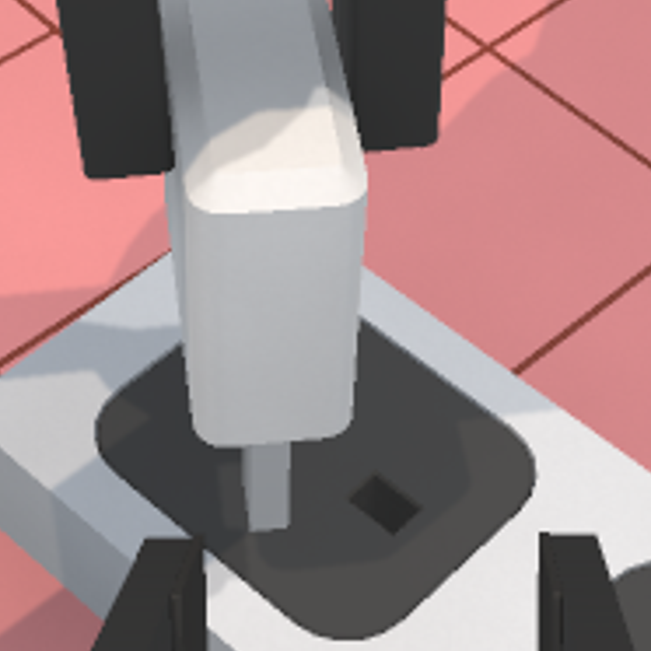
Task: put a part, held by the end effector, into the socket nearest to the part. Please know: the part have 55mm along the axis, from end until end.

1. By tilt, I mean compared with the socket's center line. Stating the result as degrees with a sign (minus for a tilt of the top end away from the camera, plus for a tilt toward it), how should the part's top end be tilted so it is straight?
+3°
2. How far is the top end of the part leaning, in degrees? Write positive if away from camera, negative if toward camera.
+3°
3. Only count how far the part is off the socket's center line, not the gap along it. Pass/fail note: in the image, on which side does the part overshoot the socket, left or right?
Left
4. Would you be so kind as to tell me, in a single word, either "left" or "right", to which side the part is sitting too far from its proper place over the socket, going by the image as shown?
left
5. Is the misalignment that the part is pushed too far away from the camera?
No
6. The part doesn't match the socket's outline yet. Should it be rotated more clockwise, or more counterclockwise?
It should be rotated more counterclockwise.
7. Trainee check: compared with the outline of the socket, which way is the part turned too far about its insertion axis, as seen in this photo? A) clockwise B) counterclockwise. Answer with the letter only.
A
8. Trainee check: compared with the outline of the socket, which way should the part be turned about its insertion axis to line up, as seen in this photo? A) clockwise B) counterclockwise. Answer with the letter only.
B
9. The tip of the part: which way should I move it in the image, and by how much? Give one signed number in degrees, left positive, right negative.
-2°
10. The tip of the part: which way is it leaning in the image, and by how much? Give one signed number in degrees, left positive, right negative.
2°
